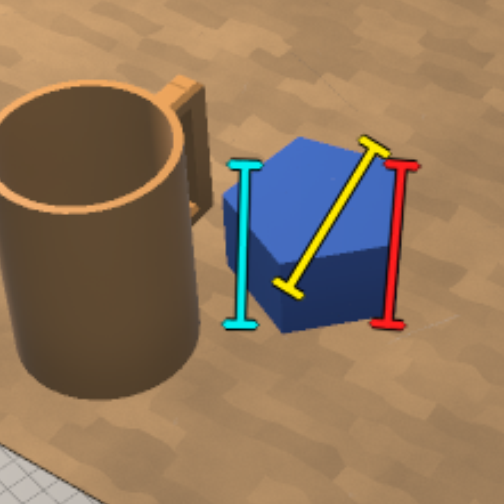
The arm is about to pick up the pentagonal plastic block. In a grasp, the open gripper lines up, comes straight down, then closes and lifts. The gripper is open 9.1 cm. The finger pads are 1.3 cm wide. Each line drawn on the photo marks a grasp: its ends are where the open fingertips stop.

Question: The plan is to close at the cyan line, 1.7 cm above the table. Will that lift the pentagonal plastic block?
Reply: No
